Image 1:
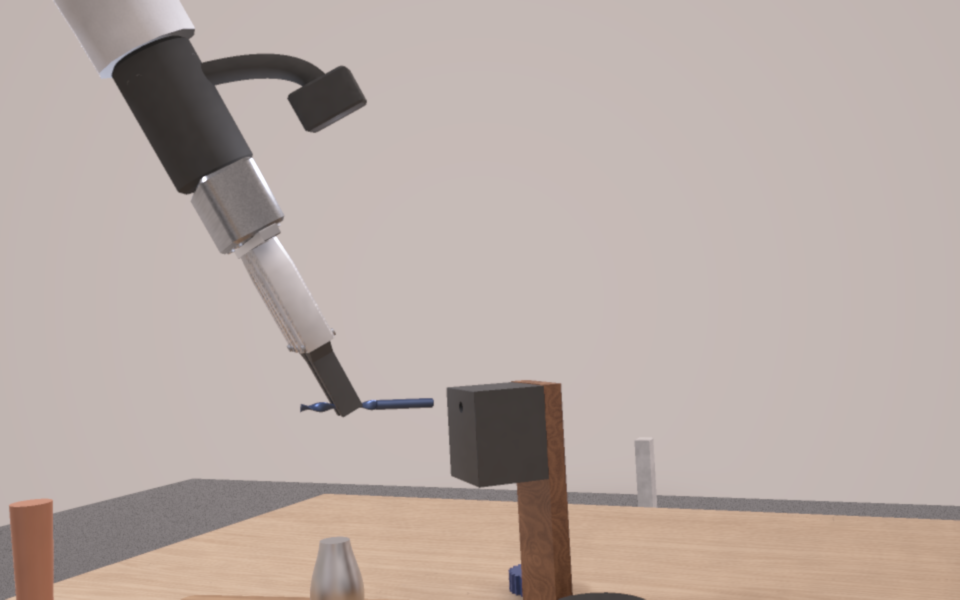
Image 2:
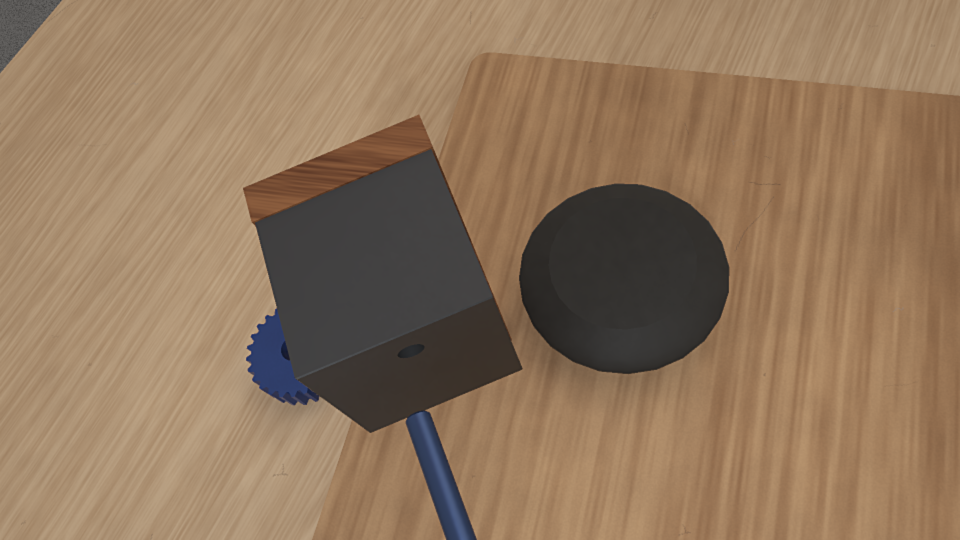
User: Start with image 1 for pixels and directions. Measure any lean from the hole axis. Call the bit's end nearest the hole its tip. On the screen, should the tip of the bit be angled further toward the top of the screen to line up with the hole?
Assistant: Yes
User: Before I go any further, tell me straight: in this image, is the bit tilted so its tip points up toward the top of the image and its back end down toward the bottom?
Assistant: No
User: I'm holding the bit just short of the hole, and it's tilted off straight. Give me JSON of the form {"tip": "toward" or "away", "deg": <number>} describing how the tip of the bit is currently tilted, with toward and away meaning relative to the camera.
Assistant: {"tip": "away", "deg": 2}
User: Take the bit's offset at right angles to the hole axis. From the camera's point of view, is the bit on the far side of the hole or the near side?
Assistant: The far side
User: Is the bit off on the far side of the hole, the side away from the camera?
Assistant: Yes
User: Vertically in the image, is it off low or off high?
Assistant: High
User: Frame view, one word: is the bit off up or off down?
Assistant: up
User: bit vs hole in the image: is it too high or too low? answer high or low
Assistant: high
